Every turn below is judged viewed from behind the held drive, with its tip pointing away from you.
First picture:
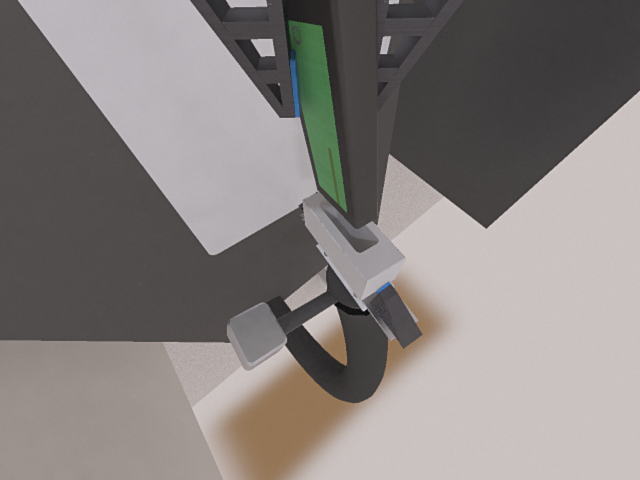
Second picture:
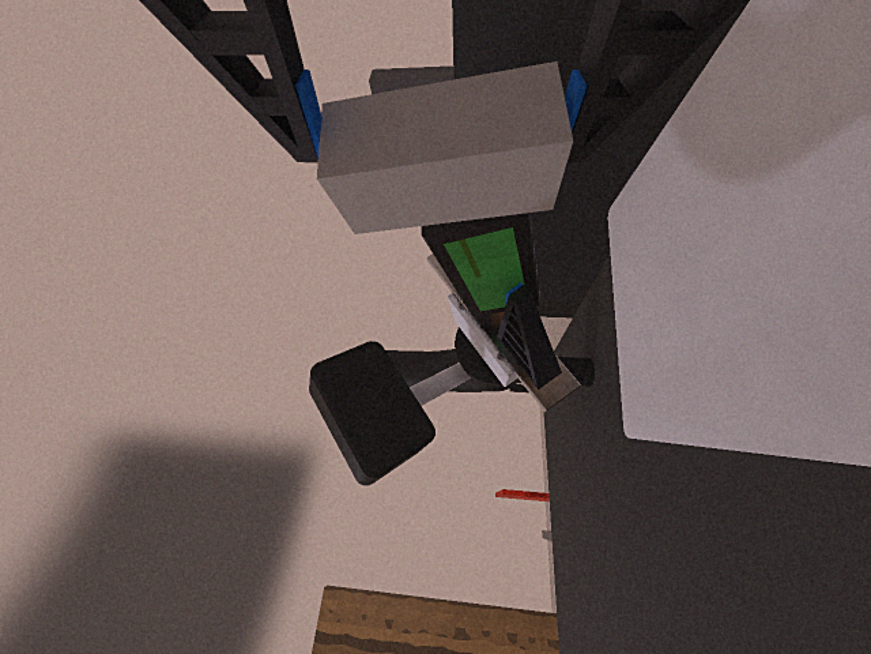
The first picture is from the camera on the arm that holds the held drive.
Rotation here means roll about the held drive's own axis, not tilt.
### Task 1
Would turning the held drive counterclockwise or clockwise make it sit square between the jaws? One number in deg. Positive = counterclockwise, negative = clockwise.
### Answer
-30.1
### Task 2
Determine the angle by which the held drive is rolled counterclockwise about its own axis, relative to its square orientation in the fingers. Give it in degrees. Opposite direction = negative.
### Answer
30.1
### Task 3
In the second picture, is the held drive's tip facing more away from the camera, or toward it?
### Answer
toward
